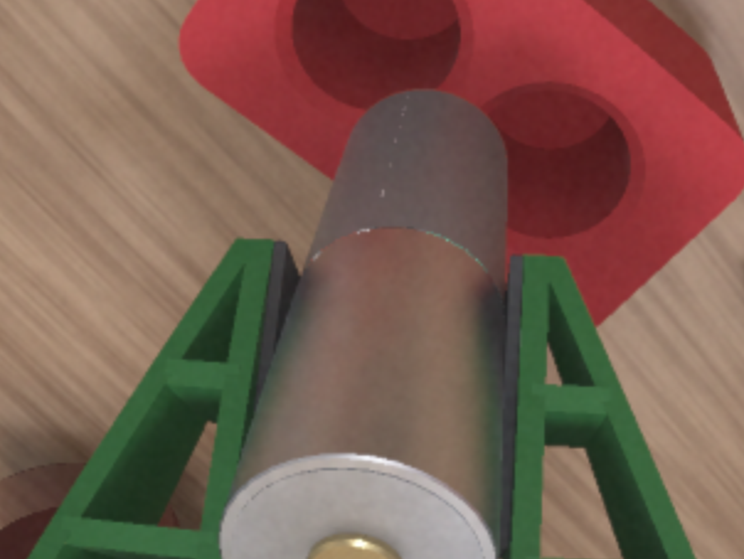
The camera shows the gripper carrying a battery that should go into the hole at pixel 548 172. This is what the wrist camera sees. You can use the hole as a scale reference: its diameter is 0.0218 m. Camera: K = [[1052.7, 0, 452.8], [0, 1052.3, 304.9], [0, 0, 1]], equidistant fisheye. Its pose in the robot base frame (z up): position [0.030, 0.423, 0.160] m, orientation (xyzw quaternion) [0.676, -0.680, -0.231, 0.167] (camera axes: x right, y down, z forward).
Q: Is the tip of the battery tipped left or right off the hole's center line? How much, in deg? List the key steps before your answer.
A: Tip at [426, 163]
50 mm back along its center line: [384, 400]
If it were straight, that would be at [365, 402]
The difference has a component of 18.4 px right
At about 11.26 px/mm, that's 18.4 / 11.26 = 1.6 mm
Its tail end leans asin(1.6 / 50) = 2° that way, so its tip points left
Answer: Left, 2 deg
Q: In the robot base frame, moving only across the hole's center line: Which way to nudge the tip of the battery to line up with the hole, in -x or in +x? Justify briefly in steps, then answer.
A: Move right ≈ 16.0 mm, along [-0.13, -0.99, 0.00]
Move away from the camera ≈ 0.1 mm, along [-0.99, 0.13, 0.00]
x: 16.0 × -0.13 + 0.1 × -0.99 = -2.2 mm
Answer: -x
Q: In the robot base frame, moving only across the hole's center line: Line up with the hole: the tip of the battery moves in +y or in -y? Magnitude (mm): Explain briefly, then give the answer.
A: Move right ≈ 16.0 mm, along [-0.13, -0.99, 0.00]
Move away from the camera ≈ 0.1 mm, along [-0.99, 0.13, 0.00]
y: 16.0 × -0.99 + 0.1 × 0.13 = -15.8 mm
Answer: -y, 15.8 mm
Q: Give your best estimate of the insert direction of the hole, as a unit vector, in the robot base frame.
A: [0.00, 0.00, -1.00]
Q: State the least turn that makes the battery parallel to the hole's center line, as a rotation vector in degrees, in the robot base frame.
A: [-2, 0, 0]
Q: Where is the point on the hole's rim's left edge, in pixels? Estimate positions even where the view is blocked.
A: [466, 161]
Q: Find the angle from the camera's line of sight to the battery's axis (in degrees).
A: 25 deg
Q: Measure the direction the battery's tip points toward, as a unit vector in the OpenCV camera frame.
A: [0.05, -0.53, 0.84]
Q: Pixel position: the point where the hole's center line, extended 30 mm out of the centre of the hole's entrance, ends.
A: [546, 293]
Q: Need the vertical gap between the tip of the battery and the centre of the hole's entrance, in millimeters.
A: 2.5 mm
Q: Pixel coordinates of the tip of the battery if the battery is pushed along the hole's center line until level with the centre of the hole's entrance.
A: [428, 155]
